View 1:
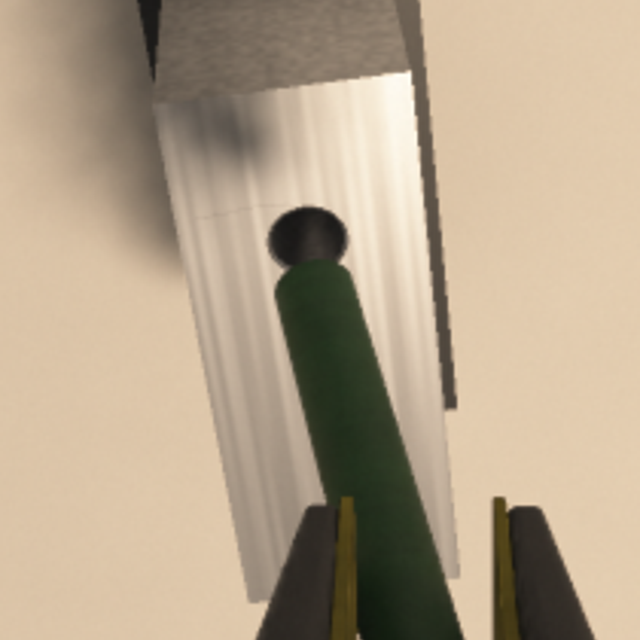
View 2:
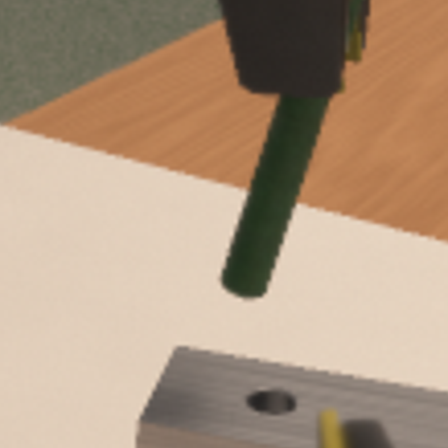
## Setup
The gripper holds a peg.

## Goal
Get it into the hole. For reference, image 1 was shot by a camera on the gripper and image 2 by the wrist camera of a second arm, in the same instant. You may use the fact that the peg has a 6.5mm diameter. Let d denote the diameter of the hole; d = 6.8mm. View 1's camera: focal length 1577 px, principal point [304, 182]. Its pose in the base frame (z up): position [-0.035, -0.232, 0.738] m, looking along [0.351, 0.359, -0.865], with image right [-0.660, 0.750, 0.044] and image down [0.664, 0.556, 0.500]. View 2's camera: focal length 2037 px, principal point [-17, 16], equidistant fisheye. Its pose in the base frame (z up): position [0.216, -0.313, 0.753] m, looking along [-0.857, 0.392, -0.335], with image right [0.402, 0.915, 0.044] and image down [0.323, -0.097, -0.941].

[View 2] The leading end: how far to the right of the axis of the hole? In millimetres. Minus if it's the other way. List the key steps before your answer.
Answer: Leading end at [241, 290], hole at [271, 400]
Gap along the axis ≈ 15.6 mm
Pushed straight in, it lands at [229, 392]
Its miss has a component of 42.4 px to the left
Scale that way ≈ 7.41 px/mm
Offset = 42.4 / 7.41 = 5.7 mm
Answer: -5.7
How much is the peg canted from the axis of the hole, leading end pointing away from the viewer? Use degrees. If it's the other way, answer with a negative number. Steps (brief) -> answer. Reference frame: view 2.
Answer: If it were straight, the peg would be seen about 63° from end-on
It's seen about 69° from end-on
Its tail end leans 69 - 63 = 6° away from the viewer, so its leading end points toward the viewer
Answer: -6
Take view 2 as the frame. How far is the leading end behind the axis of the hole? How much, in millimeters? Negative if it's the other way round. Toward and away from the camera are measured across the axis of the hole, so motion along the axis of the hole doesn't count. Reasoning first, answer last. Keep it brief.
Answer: View 2: leading end at [241, 290], hole at [271, 400]
View 1: leading end at [312, 283], hole at [307, 241]
Let g be the gap along the axis, d the offset away from view 2's camera, and s the offset to the right in view 2
s ≈ -5.7 mm
In view 2 it looks 14.1 mm out along the axis: 0.87 g + 0.5 d + 0.01 s = 14.1
In view 1 it looks 0.1 mm across the axis (right is positive): 0.98 d + 0.19 s = 0.1
Solving: g = 15.6 mm, d = 1.2 mm
Answer: 1.2
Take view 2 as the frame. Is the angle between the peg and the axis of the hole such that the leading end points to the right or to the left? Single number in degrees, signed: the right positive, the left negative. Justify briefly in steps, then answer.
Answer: Leading end at [241, 290]
20 mm back along its center line: [286, 153]
If it were straight, that would be at [255, 152]
The difference has a component of 30.6 px to the right
At about 7.78 px/mm, that's 30.6 / 7.78 = 3.9 mm
Its tail end leans asin(3.9 / 20) = 11° that way, so its leading end points to the left
Answer: -11
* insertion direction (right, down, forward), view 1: [-0.04, -0.50, 0.87]
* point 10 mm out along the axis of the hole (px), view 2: [279, 336]
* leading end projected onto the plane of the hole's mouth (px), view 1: [303, 185]
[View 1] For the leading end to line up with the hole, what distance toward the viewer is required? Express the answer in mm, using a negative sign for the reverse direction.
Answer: -5.8
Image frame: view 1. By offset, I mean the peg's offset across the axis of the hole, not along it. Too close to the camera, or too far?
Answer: Too close.
